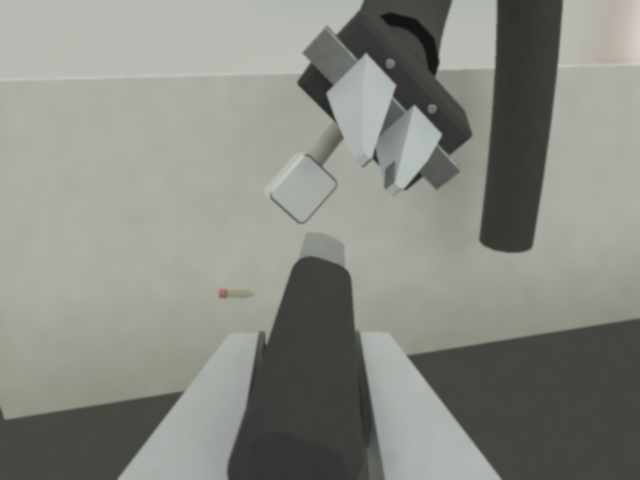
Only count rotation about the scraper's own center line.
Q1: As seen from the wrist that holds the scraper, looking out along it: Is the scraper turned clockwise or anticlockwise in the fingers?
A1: clockwise
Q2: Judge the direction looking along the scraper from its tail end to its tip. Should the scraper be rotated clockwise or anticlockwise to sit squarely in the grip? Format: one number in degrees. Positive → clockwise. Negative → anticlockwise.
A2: -18
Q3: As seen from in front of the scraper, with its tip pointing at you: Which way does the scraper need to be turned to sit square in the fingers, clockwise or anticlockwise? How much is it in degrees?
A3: 18° clockwise
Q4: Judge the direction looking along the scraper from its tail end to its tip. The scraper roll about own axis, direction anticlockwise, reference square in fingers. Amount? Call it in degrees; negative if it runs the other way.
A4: -18
